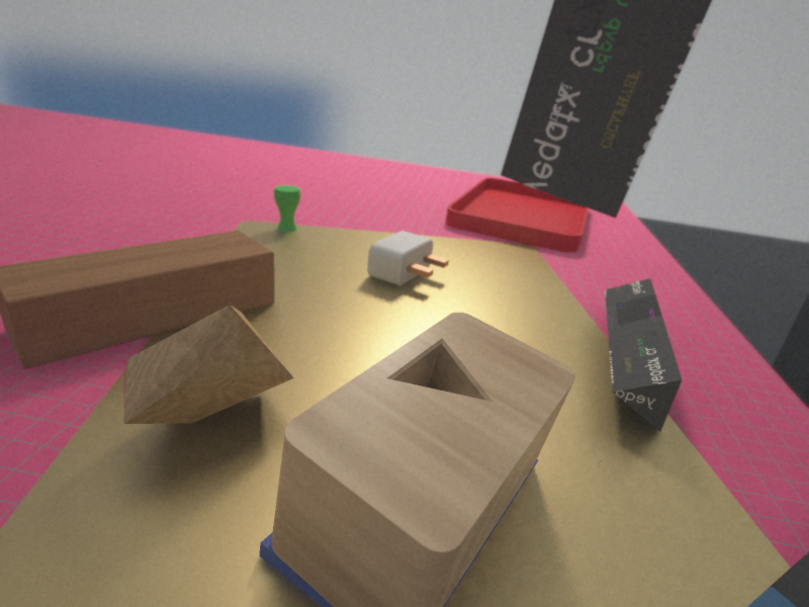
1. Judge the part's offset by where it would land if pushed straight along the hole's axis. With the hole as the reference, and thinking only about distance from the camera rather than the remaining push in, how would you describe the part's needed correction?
Further from the camera

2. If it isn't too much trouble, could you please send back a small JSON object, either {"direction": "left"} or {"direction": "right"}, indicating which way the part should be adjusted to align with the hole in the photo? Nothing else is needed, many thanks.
{"direction": "left"}

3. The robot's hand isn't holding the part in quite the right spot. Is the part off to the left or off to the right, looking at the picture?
It's off to the right.
